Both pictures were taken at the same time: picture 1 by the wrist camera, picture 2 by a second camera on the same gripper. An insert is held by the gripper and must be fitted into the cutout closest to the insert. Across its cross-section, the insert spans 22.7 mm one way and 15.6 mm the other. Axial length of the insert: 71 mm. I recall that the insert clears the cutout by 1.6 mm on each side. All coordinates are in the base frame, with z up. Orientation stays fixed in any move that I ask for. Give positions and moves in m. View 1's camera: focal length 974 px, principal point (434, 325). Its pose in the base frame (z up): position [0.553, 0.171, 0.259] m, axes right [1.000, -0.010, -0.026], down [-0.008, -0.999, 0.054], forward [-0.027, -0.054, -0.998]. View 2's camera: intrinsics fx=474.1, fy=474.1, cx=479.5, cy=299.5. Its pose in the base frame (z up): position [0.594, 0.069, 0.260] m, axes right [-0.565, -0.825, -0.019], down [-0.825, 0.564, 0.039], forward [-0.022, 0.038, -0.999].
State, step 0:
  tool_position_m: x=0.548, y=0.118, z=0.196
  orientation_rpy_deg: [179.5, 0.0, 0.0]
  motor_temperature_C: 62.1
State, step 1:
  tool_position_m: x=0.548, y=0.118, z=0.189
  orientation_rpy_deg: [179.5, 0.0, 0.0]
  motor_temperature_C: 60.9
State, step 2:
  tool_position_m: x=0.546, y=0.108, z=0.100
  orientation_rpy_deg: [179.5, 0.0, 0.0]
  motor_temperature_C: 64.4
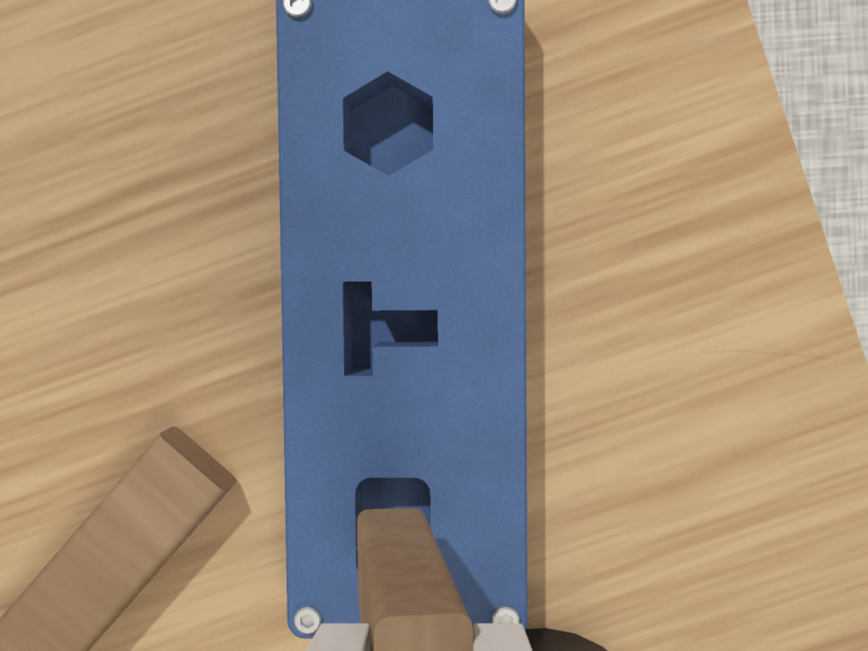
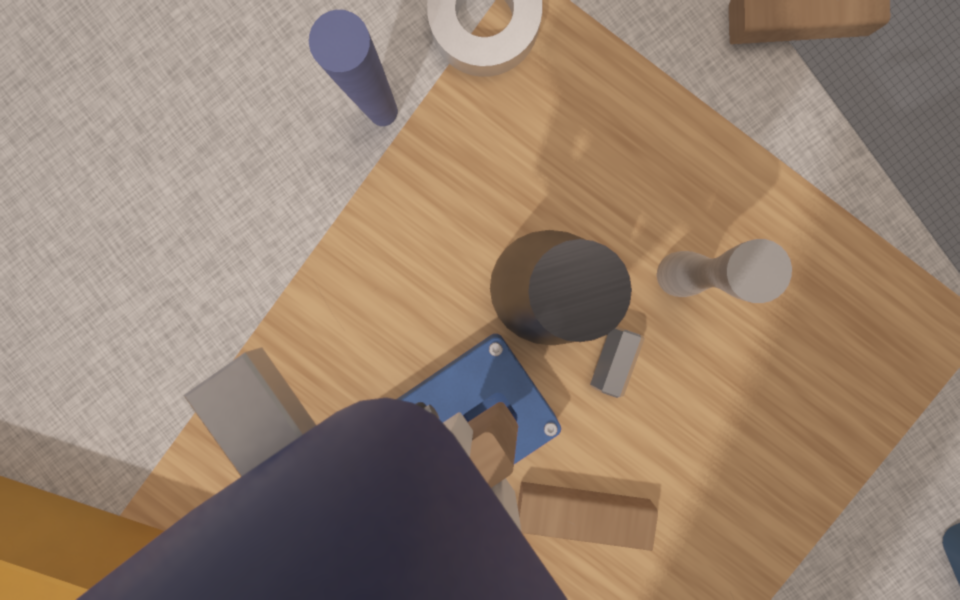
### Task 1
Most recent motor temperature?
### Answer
64.4 C
